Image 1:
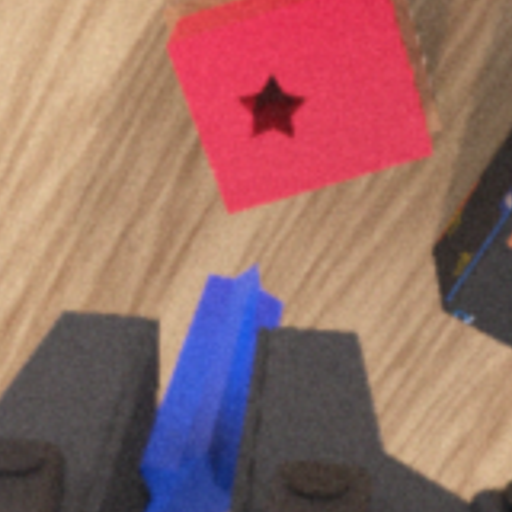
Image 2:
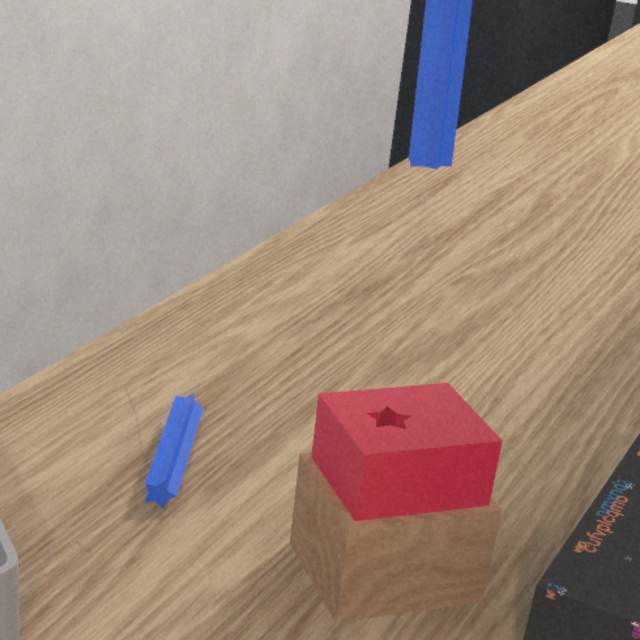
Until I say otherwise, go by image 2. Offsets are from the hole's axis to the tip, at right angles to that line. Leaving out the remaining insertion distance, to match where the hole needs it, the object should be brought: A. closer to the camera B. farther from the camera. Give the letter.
B
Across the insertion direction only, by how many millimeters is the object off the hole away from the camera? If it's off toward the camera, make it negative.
-5 mm
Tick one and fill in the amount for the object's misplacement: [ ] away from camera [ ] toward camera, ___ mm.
Toward camera, 5 mm
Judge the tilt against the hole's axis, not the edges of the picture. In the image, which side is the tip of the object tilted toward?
Right
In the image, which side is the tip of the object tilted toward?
Right
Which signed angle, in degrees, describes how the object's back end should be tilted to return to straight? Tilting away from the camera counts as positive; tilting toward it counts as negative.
-6°
